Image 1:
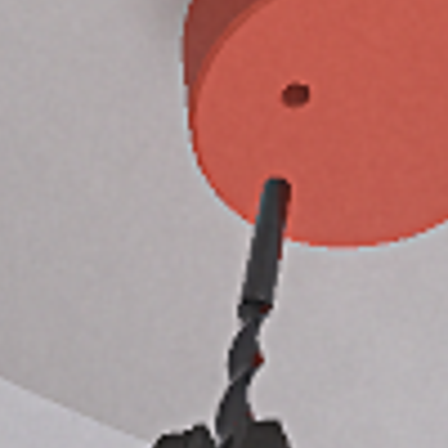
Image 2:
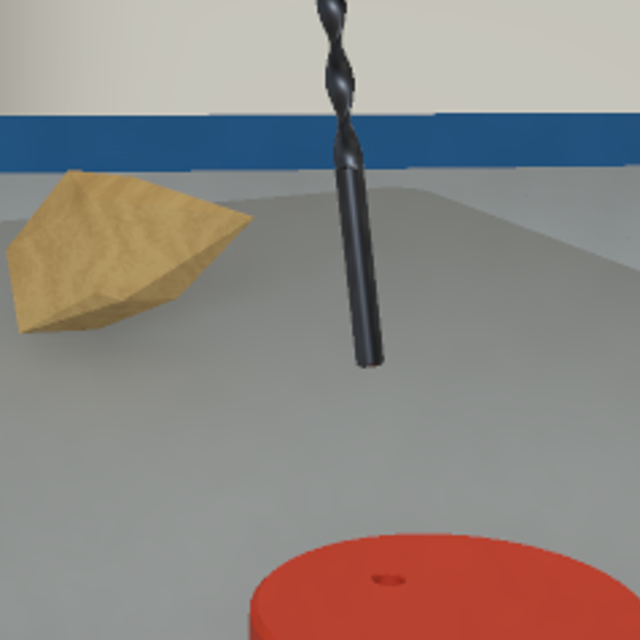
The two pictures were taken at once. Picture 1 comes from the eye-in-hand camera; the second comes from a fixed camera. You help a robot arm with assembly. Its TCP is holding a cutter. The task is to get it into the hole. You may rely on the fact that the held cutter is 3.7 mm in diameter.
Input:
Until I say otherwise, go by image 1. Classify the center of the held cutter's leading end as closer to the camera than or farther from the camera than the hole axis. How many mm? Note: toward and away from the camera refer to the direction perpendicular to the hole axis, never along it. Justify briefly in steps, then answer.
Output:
Image 1: leading end at x=277, y=187, hole at x=295, y=95
Image 2: leading end at x=370, y=365, hole at x=388, y=578
Let g be the gap along the axis, d the offset away from image 1's camera, and s the offset to the right in image 1
s ≈ -5.0 mm
In image 1 it looks 10.9 mm out along the axis: 0.56 g + 0.83 d + 0.02 s = 10.9
In image 2 it looks 27.5 mm out along the axis: 0.92 g - 0.39 d - 0.06 s = 27.5
Solving: g = 27.4 mm, d = -5.2 mm
Answer: 5.2 mm closer
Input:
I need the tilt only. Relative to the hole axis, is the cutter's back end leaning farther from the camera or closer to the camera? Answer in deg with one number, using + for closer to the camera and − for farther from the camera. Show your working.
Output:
Leading end at x=277, y=187
30 mm back along its center line: x=250, y=333
If it were straight, that would be at x=311, y=351
The difference has a component of 24.3 px closer to the camera
At about 6.53 px/mm, that's 24.3 / 6.53 = 3.7 mm
Its back end leans asin(3.7 / 30) = 7° that way, so its leading end points farther from the camera
Answer: 7
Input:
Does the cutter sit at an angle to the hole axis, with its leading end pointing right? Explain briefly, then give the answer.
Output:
Leading end at x=277, y=187
30 mm back along its center line: x=250, y=333
If it were straight, that would be at x=311, y=351
The difference has a component of 54.4 px left
At about 9.6 px/mm, that's 54.4 / 9.6 = 5.7 mm
Its back end leans asin(5.7 / 30) = 11° that way, so its leading end points right
Answer: Yes
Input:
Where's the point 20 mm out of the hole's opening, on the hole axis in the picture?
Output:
x=315, y=176
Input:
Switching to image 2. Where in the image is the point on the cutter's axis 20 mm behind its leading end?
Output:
x=353, y=209
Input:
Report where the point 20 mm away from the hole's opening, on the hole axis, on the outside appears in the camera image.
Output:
x=398, y=436
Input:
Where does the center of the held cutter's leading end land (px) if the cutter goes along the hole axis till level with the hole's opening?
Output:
x=359, y=559
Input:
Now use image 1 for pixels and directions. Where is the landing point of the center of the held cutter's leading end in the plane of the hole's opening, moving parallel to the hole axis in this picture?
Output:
x=255, y=73
